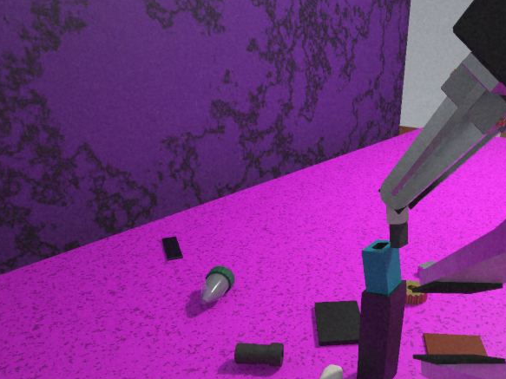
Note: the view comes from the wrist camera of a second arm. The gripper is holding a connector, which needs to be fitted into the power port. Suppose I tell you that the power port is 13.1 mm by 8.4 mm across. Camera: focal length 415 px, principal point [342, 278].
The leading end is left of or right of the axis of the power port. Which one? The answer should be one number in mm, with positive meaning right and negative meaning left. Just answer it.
12.3
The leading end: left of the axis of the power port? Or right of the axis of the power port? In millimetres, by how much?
12.3 mm right
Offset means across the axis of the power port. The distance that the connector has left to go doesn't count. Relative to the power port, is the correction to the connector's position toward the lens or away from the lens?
Away from the lens
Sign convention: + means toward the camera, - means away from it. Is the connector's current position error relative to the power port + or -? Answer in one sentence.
The error is +.
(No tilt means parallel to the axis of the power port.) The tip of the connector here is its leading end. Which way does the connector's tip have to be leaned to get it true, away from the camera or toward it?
Away
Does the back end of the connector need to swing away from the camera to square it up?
No
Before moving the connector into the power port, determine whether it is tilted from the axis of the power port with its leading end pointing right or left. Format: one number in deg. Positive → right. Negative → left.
-3
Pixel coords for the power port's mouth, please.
[380, 245]
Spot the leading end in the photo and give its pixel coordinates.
[398, 245]
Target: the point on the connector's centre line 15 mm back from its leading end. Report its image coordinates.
[397, 223]
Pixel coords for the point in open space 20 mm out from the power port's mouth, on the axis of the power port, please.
[377, 217]
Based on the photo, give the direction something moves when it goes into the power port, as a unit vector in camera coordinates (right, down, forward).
[0.13, 0.90, 0.41]
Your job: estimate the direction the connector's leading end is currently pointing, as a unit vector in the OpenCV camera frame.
[0.07, 0.95, 0.31]
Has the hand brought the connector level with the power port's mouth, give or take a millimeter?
Yes
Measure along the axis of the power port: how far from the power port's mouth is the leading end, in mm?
0.9 mm
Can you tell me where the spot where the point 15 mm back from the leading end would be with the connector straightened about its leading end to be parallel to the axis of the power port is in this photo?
[396, 224]
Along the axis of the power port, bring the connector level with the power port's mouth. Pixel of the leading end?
[398, 247]
